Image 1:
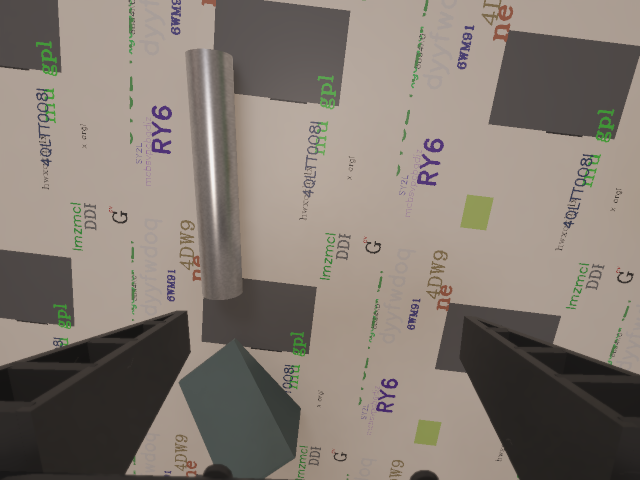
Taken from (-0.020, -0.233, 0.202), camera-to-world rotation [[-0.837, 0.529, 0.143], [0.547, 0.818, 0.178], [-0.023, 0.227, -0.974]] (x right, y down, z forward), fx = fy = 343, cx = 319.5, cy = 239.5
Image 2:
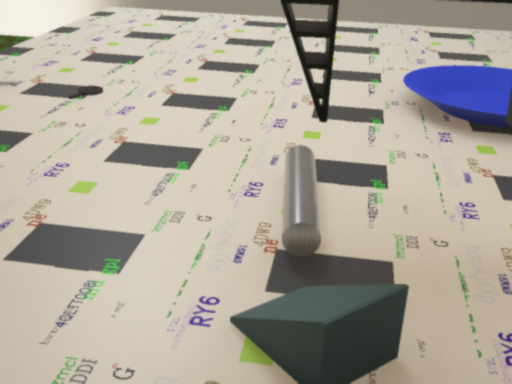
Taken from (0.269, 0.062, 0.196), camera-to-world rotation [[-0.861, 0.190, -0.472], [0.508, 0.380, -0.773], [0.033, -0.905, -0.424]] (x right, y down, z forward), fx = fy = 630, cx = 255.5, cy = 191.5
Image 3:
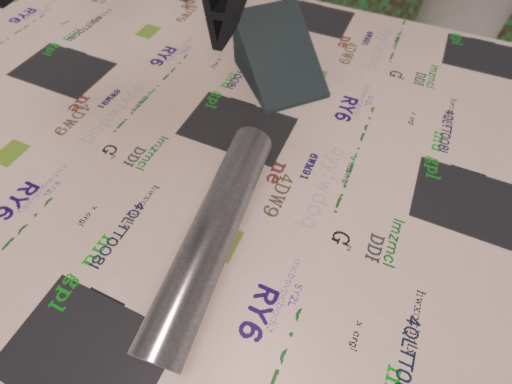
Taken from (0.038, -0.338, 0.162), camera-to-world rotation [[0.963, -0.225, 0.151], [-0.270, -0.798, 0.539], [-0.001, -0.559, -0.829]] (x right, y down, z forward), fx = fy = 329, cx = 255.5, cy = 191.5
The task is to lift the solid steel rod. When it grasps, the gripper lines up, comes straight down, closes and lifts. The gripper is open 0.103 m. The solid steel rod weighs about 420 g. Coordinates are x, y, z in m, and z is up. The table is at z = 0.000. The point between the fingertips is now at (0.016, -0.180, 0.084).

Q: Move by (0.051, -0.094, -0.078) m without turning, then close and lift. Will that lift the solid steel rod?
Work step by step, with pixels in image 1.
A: Open fingertips: (72, 182) and (251, 184)
Their height above the table: 0.006 m
Way in: clear.
The fingers overlap it by 0.017 m from their tips.
Width at the pads: 0.023 m
Once gripped, the pads press on it head-on.
Weight: about 420 g
Center of mass: (216, 183), 0.001 m horizontally from the middle of where it's gripped
The pads can hold that.
Answer: Yes

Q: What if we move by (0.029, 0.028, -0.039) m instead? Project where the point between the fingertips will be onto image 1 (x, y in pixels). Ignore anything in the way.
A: (307, 367)

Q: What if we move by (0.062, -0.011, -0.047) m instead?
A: (216, 331)

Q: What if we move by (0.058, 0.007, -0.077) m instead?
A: (253, 327)
